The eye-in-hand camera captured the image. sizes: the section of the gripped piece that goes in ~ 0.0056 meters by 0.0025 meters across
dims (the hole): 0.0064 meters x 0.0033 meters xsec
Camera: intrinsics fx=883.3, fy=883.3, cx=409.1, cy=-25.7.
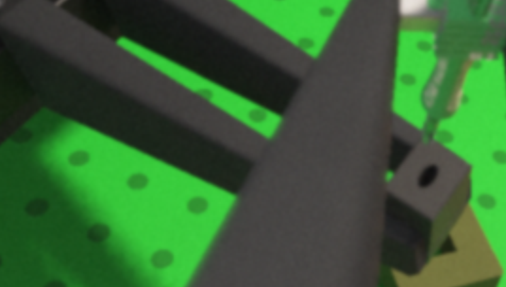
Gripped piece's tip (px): (428, 133)
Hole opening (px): (428, 176)
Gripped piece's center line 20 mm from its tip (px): (444, 88)
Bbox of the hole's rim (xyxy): [417, 164, 438, 187]
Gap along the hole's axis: 19 mm
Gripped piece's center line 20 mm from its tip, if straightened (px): (433, 76)
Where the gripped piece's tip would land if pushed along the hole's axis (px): (423, 178)

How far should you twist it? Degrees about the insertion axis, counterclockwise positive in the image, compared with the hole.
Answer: -36

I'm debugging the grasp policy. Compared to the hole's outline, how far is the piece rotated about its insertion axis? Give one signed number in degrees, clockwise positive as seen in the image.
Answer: -36°

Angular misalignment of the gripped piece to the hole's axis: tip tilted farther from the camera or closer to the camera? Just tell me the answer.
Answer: Farther

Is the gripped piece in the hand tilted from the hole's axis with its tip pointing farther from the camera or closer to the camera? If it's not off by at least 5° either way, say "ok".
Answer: Farther

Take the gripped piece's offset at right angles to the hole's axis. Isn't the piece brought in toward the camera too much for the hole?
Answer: Yes

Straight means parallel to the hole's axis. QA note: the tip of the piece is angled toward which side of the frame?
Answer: Left

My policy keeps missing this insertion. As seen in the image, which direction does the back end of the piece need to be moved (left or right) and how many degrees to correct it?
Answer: Left, 6 degrees
